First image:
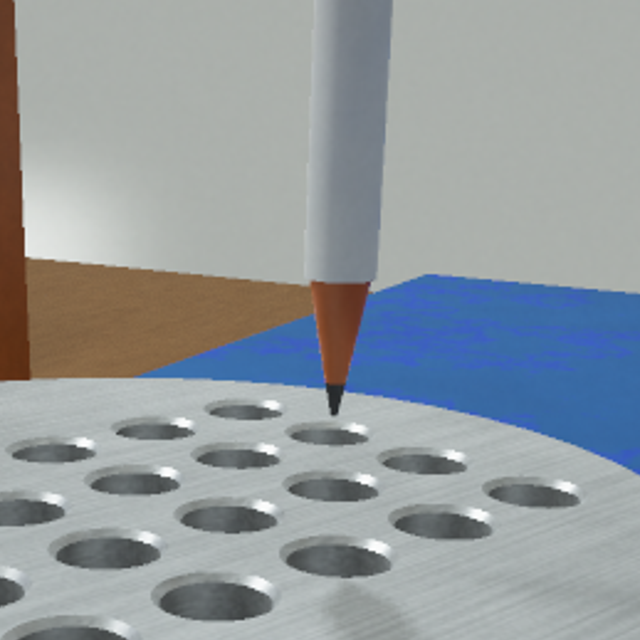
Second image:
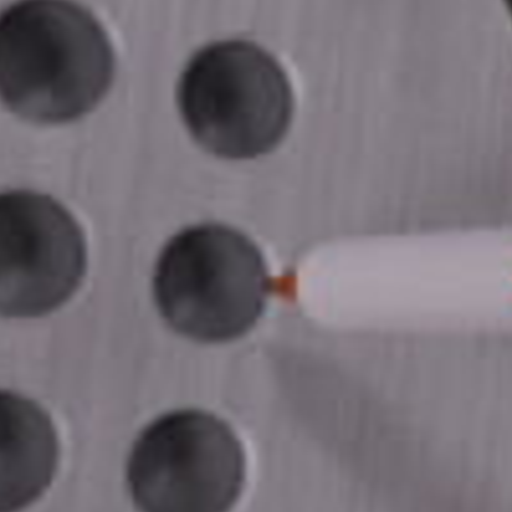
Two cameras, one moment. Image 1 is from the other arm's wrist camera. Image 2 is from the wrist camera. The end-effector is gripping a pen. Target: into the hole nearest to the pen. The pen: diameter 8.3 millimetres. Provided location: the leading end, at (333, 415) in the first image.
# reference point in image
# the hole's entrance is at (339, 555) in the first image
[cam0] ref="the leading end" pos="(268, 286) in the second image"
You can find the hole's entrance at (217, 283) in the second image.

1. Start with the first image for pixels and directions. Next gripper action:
It's lined up and straight, so slide it straight in.

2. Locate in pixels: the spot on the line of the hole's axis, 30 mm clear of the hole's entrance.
(351, 310)

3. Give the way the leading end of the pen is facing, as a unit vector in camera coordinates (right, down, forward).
[-0.02, 0.92, 0.38]

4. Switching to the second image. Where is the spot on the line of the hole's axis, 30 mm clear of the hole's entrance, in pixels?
(336, 279)

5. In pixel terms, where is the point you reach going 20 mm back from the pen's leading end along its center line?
(357, 284)

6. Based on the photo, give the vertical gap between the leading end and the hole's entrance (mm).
18

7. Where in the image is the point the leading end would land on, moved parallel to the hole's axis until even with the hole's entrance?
(204, 288)

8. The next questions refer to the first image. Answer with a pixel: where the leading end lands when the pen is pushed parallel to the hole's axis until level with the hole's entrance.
(327, 553)
